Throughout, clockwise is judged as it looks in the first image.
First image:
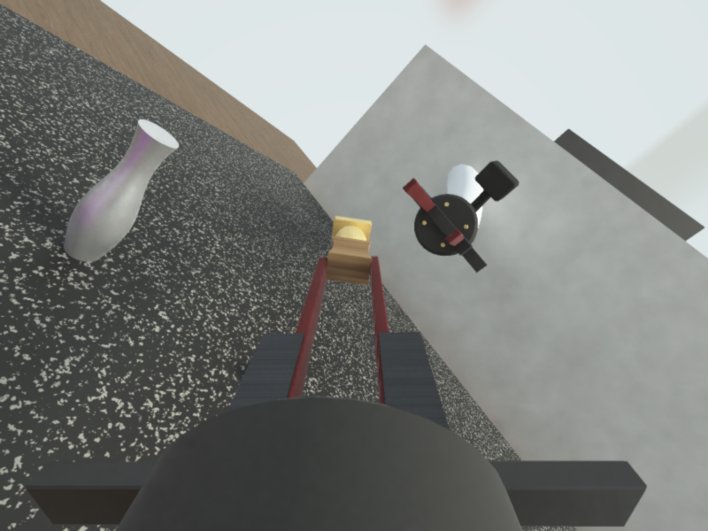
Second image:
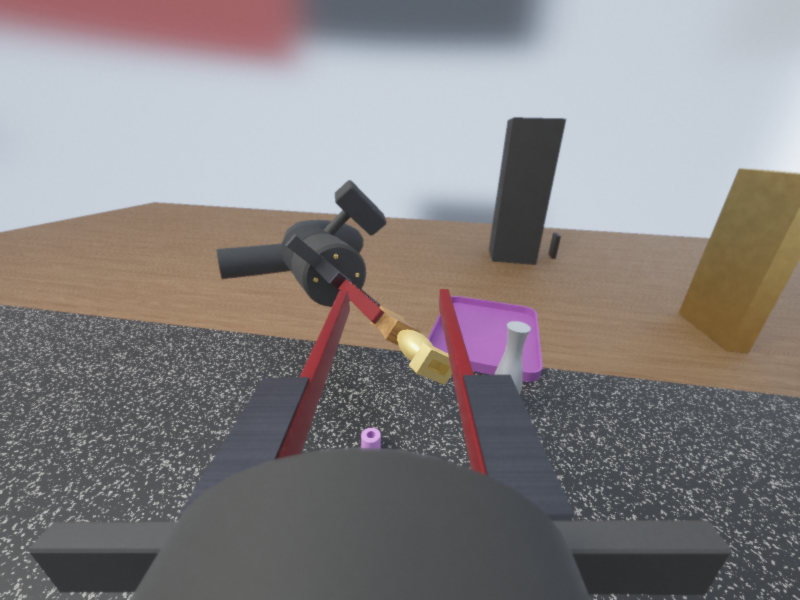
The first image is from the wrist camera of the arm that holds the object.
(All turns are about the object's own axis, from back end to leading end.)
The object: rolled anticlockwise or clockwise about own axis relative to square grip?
clockwise

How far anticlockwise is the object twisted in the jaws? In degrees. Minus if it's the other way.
-10
